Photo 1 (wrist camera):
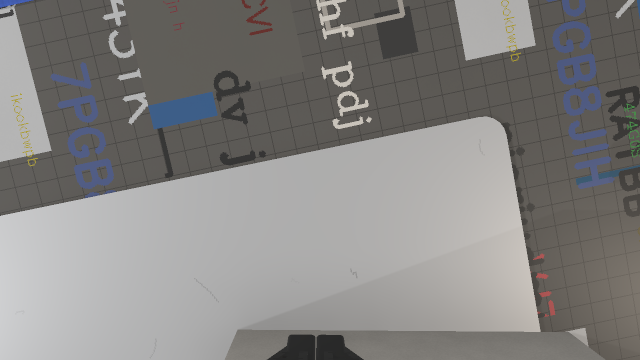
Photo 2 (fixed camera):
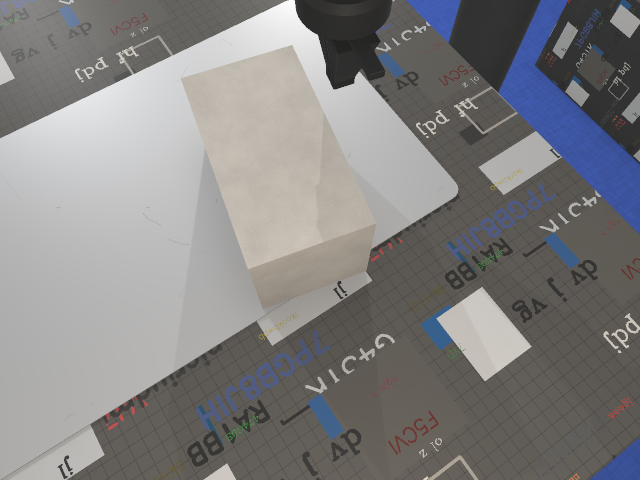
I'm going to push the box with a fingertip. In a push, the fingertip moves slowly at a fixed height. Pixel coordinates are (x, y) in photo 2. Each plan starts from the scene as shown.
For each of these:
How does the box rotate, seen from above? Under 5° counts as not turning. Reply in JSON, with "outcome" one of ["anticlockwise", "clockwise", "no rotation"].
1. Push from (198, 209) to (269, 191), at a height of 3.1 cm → {"outcome": "no rotation"}
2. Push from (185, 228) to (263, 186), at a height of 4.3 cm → {"outcome": "no rotation"}
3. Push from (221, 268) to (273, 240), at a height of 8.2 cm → {"outcome": "anticlockwise"}
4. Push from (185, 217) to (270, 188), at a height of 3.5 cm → {"outcome": "no rotation"}
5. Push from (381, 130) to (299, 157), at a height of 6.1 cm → {"outcome": "no rotation"}
